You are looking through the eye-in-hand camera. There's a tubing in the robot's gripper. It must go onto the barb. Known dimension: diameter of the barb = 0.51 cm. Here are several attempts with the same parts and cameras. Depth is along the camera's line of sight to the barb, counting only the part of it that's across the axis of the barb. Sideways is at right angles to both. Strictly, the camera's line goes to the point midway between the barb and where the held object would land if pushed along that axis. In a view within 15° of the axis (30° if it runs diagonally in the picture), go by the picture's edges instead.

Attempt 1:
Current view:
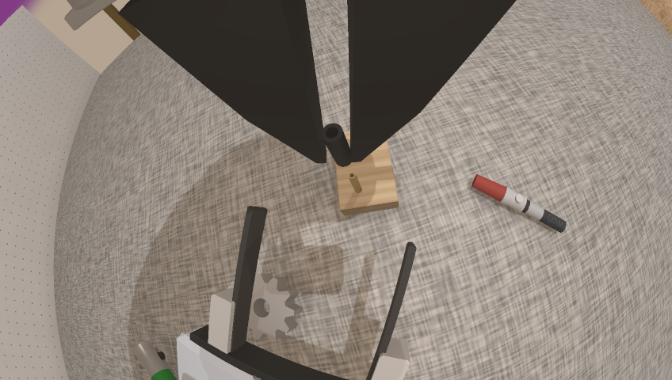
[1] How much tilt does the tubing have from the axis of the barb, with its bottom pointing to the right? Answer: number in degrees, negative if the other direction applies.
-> 0
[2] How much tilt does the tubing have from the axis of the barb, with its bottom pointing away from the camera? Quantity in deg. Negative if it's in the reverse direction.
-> 0
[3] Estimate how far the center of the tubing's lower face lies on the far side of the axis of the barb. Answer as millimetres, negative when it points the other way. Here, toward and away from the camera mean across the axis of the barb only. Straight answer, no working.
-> -0.1
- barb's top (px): [351, 175]
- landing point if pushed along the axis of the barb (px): [351, 175]

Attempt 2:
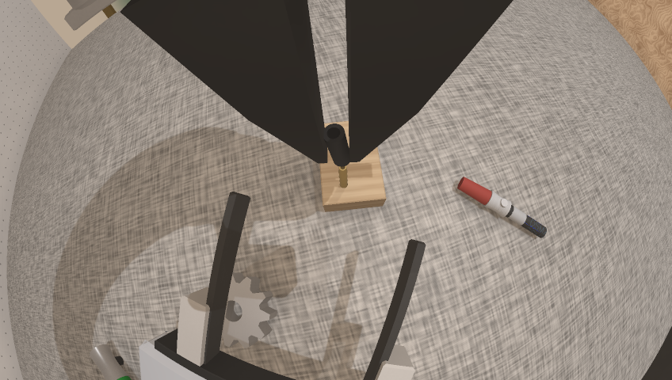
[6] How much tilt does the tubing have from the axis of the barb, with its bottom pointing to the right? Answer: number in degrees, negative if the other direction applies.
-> +6
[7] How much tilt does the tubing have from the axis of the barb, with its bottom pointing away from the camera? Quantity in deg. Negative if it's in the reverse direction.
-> +1
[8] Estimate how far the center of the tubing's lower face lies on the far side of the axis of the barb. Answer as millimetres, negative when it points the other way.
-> 0.0
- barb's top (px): [342, 167]
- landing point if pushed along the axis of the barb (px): [342, 167]
